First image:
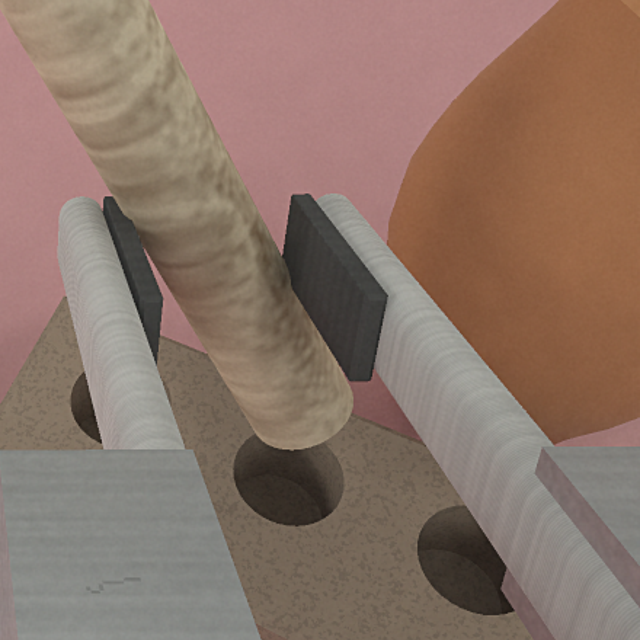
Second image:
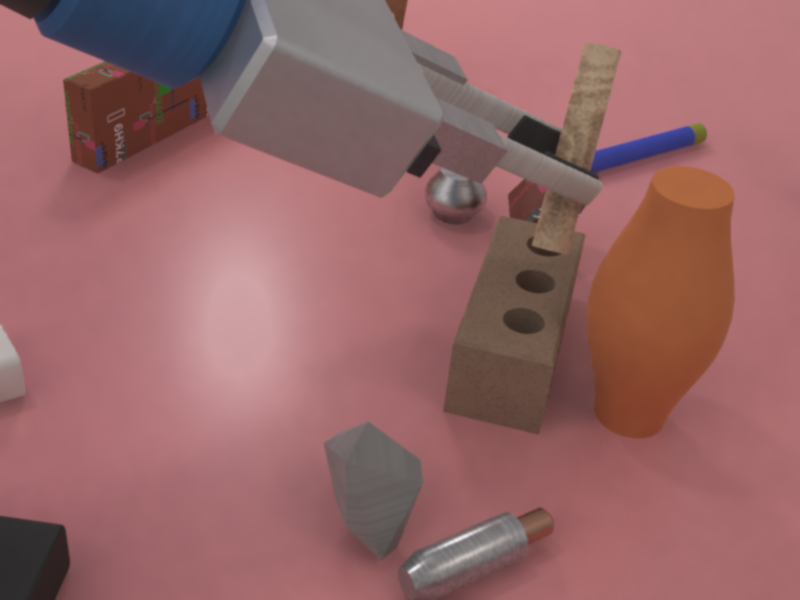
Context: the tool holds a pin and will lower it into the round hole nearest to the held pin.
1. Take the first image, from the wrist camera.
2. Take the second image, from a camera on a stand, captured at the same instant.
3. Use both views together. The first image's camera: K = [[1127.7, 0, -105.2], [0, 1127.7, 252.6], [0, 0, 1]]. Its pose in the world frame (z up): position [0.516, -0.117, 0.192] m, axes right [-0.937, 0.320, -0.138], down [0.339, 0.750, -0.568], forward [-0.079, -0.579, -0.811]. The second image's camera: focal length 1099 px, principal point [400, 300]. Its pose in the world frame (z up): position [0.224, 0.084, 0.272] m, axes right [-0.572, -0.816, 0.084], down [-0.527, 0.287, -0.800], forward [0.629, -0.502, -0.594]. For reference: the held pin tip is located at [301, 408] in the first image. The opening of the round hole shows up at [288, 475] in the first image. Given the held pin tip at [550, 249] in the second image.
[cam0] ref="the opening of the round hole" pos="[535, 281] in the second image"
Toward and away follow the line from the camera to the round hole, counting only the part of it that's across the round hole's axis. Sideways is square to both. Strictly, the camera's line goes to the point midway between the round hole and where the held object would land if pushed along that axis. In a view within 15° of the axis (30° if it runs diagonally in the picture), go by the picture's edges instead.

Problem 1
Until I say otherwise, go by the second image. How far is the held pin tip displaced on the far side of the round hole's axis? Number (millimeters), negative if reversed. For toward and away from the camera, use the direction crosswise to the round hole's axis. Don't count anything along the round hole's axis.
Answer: 1.3
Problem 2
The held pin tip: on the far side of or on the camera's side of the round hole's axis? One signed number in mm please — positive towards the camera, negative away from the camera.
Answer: -1.3
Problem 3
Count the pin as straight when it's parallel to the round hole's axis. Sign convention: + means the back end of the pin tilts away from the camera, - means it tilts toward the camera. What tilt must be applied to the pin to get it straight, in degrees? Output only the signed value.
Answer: -30
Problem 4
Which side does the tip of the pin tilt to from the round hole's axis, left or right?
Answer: Left
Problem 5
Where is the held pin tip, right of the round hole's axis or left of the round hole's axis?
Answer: Right
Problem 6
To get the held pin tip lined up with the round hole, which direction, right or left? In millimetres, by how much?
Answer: Left, 3.1 mm
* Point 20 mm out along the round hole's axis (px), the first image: [310, 412]
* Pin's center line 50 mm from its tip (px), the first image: [146, 132]
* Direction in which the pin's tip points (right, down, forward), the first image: [0.53, 0.70, 0.49]
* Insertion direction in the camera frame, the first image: [0.14, 0.57, 0.81]
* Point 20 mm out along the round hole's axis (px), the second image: [543, 237]
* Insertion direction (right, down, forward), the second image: [-0.08, 0.80, 0.59]
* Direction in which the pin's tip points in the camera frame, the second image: [-0.24, 0.96, 0.12]
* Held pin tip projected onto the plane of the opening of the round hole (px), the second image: [543, 281]
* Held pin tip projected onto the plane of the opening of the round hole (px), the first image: [285, 453]
